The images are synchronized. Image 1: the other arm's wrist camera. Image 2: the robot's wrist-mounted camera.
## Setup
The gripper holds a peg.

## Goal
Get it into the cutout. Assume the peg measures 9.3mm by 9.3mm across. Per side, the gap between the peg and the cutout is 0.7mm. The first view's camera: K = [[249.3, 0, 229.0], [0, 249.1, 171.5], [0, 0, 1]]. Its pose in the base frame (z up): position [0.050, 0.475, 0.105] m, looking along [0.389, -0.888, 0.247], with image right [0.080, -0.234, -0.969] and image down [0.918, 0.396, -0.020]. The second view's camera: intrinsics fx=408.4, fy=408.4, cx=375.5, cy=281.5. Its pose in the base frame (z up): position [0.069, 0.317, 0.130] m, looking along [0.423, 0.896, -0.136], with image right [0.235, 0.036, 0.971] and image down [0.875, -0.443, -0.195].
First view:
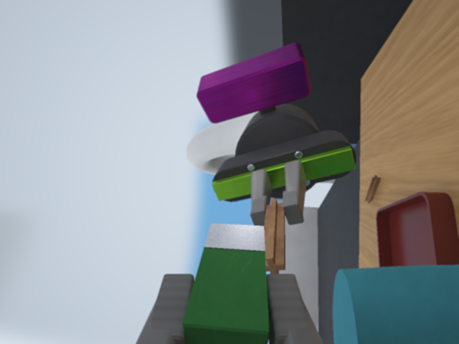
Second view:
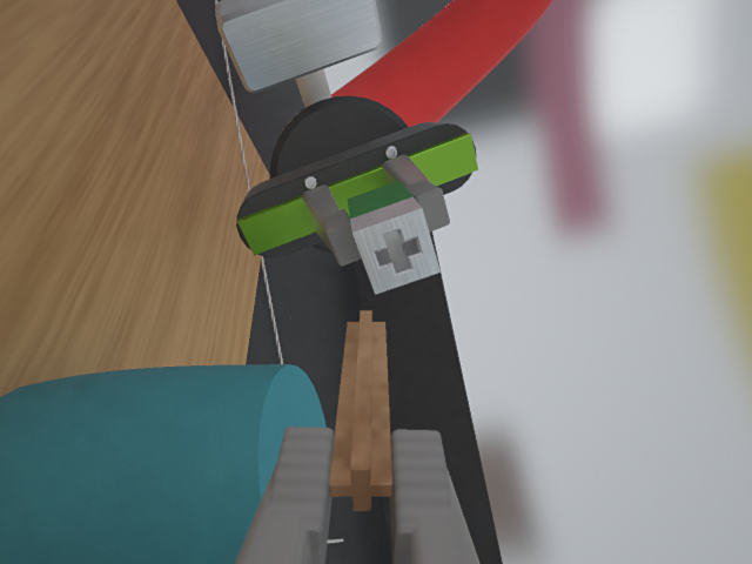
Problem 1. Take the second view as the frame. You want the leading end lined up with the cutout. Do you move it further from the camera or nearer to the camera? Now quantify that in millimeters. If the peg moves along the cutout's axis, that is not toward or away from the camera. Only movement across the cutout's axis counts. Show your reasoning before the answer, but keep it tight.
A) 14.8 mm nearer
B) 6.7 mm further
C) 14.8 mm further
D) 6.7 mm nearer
The second view: leading end at (366, 326), cutout at (397, 253)
The first view: leading end at (272, 268), cutout at (236, 245)
Let g be the gap along the axis, d the offset away from the second view's camera, and s the offset to the right in the second view
s ≈ -12.0 mm
In the second view it looks 13.6 mm out along the axis: 0.38 g + 0.91 d + 0.15 s = 13.6
In the first view it looks -6.6 mm out along the axis: 0.64 g - 0.76 d - 0.12 s = -6.6
Solving: g = 5.0 mm, d = 14.8 mm
Answer: A
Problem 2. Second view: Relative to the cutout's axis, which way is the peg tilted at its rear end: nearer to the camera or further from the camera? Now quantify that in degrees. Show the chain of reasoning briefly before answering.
If it were straight, the peg would be seen about 31° from end-on
It's seen about 32° from end-on
Its rear end leans 32 - 31 = 1° further from the camera, so its leading end points nearer to the camera
Answer: 1° further
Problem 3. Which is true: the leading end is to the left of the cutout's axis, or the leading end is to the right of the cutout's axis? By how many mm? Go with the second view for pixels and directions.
12.0 mm left
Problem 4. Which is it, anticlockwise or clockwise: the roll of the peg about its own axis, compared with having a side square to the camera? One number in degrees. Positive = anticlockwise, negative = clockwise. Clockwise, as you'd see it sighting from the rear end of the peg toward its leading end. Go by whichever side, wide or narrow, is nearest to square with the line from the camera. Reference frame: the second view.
3
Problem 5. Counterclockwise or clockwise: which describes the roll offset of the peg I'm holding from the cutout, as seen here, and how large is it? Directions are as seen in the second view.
Clockwise, 18°.
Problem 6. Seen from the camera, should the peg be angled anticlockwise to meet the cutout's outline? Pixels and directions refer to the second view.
Yes
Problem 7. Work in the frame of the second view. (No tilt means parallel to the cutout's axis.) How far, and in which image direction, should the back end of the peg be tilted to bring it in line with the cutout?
6° to the right
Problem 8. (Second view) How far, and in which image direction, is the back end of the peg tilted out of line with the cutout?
6° to the left
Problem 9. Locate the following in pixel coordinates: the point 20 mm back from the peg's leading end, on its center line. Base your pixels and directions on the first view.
(274, 235)
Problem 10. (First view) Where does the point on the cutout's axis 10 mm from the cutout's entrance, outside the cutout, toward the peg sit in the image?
(238, 228)
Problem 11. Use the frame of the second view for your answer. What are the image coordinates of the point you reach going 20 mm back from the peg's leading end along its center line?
(364, 379)
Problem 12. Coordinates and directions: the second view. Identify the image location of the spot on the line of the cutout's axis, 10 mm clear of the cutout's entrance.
(404, 268)
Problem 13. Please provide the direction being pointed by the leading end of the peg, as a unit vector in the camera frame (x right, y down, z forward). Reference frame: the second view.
[0.00, -0.44, 0.90]
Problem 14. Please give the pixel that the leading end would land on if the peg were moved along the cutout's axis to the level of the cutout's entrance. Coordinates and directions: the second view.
(365, 316)
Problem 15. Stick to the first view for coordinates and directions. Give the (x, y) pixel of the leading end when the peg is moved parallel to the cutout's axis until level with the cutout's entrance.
(273, 279)
